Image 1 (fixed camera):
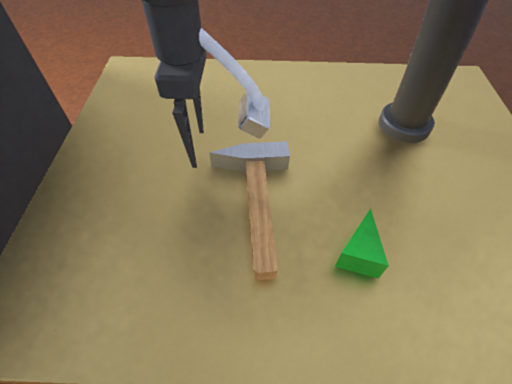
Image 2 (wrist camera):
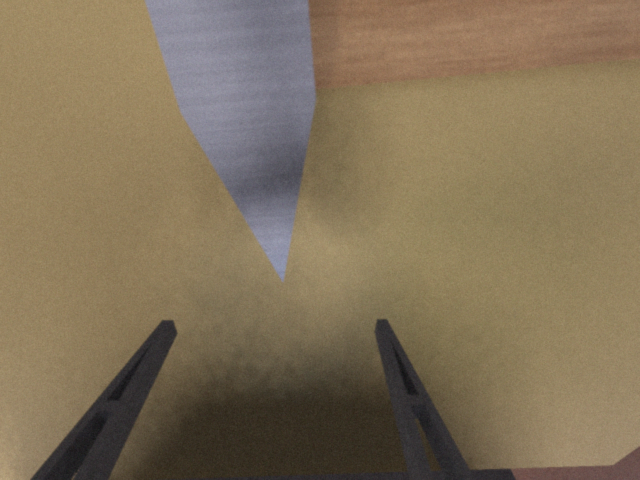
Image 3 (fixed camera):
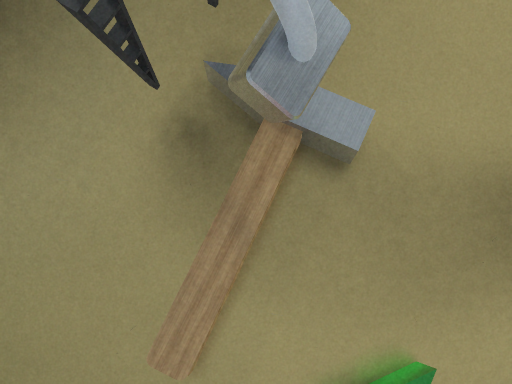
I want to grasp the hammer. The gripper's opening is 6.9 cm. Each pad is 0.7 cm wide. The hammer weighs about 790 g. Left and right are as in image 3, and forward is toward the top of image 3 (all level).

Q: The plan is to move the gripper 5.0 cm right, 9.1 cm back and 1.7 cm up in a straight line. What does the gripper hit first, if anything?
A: Nothing
